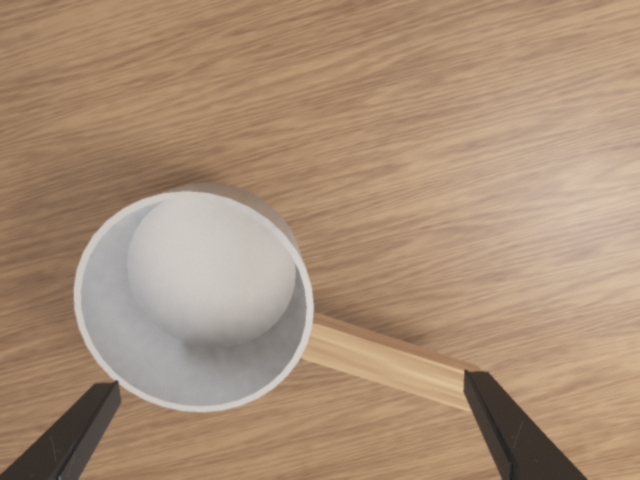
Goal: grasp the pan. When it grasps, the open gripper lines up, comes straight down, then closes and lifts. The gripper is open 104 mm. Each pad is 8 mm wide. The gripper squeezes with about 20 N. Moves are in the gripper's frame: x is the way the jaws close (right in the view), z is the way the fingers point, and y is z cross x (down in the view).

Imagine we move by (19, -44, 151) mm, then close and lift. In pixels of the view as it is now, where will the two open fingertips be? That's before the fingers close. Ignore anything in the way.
(235, 160) and (433, 154)

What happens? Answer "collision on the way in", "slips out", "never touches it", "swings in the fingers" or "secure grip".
never touches it

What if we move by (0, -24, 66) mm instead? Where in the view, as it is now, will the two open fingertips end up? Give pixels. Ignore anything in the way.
(164, 249) and (426, 241)

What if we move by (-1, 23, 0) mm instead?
(127, 456) and (457, 446)

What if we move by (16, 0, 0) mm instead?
(174, 389) and (517, 378)

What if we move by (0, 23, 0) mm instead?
(129, 454) and (460, 444)

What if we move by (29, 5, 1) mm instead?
(218, 400) and (557, 390)

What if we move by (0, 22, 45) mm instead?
(164, 378) and (433, 370)

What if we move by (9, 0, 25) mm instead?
(170, 350) and (472, 341)
